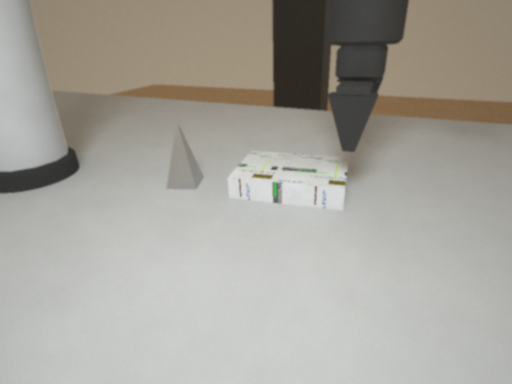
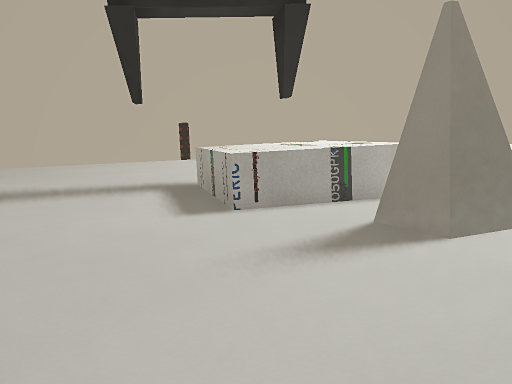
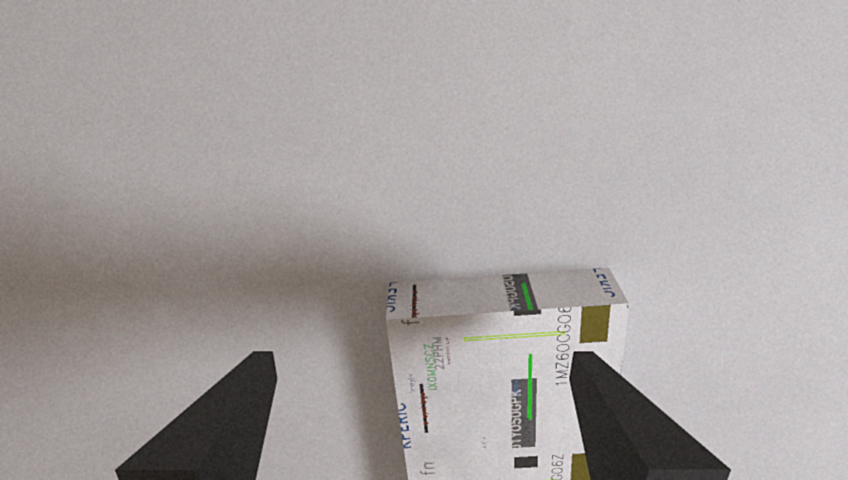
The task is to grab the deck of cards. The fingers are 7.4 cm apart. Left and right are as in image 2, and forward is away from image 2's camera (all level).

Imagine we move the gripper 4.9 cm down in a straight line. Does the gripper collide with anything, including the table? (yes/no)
yes
